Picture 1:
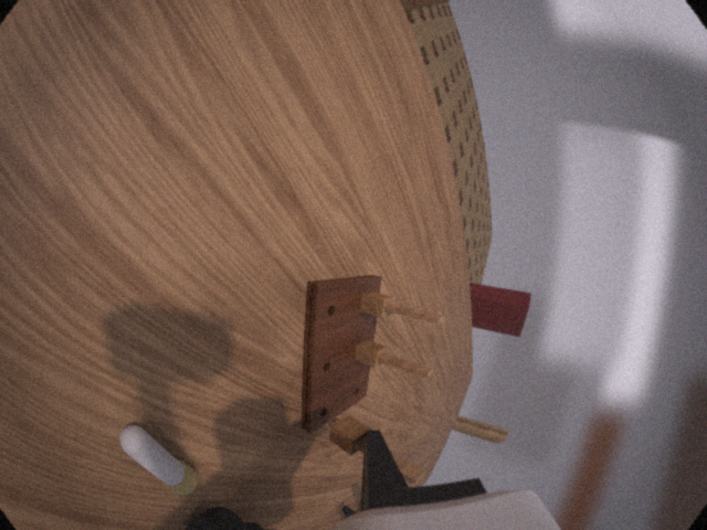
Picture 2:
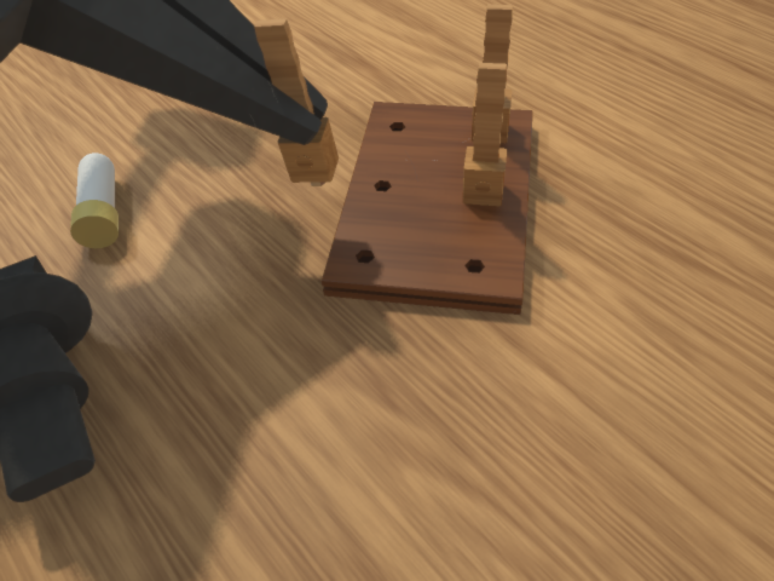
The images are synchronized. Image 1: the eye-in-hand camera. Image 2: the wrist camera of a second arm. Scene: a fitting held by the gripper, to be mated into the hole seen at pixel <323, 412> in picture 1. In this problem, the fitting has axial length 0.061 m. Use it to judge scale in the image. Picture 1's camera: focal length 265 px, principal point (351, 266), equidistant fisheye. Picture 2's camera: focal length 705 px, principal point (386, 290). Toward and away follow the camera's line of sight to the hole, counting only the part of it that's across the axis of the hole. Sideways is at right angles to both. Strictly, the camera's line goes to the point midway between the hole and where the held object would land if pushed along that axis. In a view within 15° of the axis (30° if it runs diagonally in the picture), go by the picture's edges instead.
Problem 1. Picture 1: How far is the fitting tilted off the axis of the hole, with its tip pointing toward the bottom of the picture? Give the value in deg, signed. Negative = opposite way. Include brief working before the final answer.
Tip at (332, 422)
50 mm back along its center line: (403, 467)
If it were straight, that would be at (408, 460)
The difference has a component of 8.8 px toward the bottom of the picture
At about 1.89 px/mm, that's 8.8 / 1.89 = 4.7 mm
Its tail end leans asin(4.7 / 50) = 5° that way, so its tip points toward the top of the picture
Answer: -5
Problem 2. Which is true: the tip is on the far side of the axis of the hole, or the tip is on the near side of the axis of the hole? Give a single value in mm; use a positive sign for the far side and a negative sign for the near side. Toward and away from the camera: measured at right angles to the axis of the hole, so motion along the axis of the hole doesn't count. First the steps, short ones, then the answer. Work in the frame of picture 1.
Picture 1: tip at (332, 422), hole at (323, 412)
Picture 2: tip at (318, 180), hole at (365, 256)
Let g be the gap along the axis, d the offset away from picture 1's camera, and s the offset downward in picture 1
s ≈ 3.0 mm
In picture 1 it looks 7.6 mm out along the axis: 0.87 g + 0.5 d = 7.6
In picture 2 it looks 28.1 mm out along the axis: 0.68 g - 0.64 d - 0.35 s = 28.1
Solving: g = 21.7 mm, d = -22.5 mm
Answer: -22.5
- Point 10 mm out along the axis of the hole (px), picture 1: (334, 418)
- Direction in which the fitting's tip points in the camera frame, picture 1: [-0.73, -0.17, 0.66]
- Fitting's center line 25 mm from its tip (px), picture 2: (301, 123)
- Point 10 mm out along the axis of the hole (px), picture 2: (363, 236)
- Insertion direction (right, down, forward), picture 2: [0.05, 0.64, 0.76]
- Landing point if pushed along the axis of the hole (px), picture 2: (325, 225)
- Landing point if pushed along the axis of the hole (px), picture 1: (306, 407)
